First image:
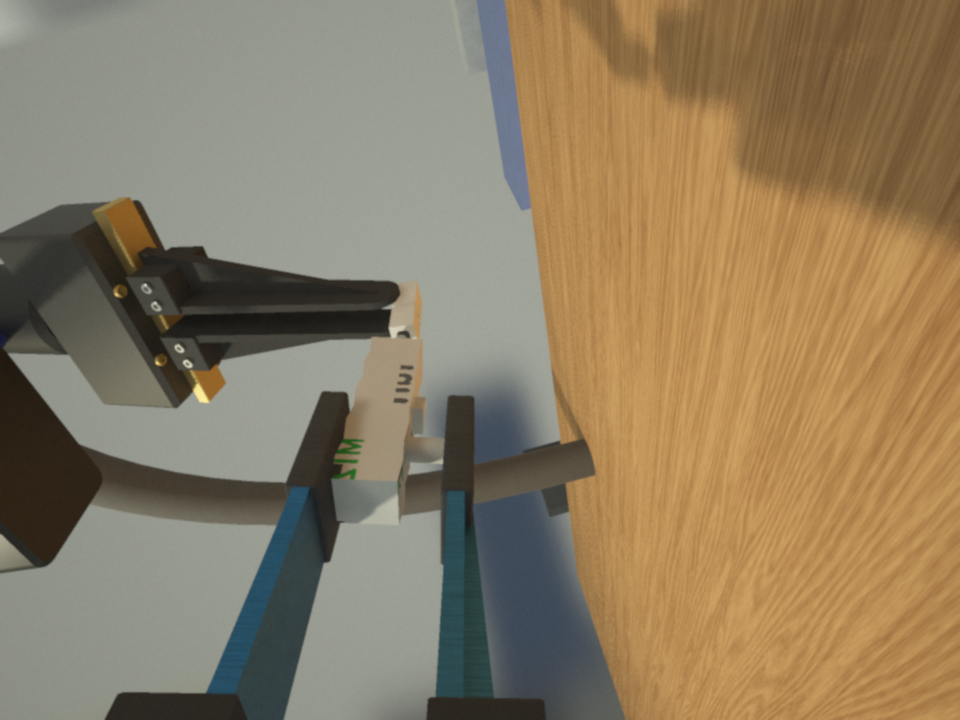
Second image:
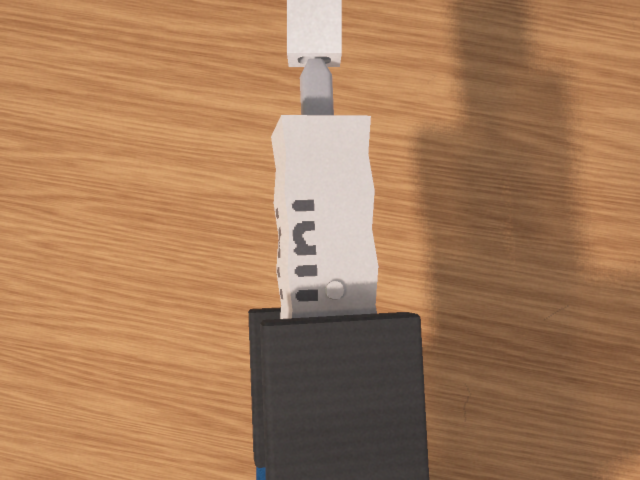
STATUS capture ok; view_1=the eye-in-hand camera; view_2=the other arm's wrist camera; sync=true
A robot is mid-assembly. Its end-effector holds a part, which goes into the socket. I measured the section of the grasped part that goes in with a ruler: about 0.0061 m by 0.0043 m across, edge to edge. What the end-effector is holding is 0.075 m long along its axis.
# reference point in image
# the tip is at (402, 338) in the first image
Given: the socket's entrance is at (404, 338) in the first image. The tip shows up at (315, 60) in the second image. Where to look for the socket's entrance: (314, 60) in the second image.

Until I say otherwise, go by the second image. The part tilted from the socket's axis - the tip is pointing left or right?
left
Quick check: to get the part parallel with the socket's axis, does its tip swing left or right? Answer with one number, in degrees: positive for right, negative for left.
2
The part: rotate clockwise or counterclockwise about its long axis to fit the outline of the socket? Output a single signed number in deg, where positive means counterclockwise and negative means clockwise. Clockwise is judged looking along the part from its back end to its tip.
11
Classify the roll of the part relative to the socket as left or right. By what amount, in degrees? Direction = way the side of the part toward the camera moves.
11° right
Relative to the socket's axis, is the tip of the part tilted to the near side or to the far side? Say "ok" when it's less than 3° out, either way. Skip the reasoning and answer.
ok
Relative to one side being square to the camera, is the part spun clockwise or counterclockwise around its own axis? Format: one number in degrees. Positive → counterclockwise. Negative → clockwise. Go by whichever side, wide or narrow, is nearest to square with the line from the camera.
-12
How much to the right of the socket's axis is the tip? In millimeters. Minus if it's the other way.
0
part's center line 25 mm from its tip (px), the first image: (393, 380)
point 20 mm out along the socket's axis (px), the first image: (400, 372)
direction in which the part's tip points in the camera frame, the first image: [0.00, -0.55, 0.83]
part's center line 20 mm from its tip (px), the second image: (319, 161)
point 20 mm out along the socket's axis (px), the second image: (314, 161)
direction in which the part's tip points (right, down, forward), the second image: [-0.04, -1.00, 0.06]
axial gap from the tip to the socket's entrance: 0 mm
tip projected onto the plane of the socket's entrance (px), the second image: (315, 59)
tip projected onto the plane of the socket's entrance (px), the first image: (402, 338)
